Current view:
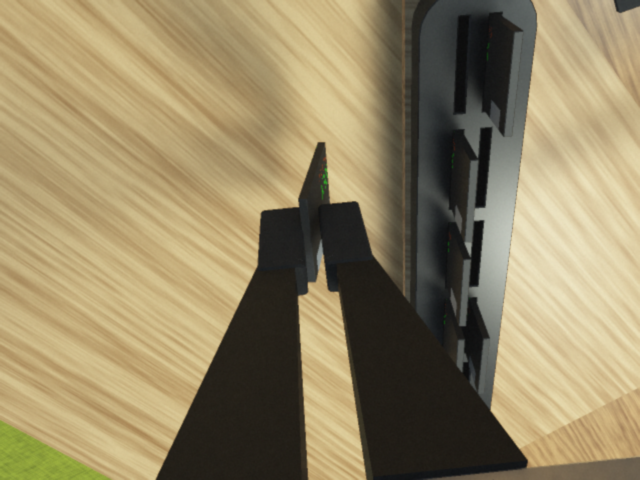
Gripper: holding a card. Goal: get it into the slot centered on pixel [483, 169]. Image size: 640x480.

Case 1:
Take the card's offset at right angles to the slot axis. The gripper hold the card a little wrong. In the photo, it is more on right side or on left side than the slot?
Left side

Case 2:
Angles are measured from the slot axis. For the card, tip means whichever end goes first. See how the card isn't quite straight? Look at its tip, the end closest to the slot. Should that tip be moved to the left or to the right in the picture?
Left
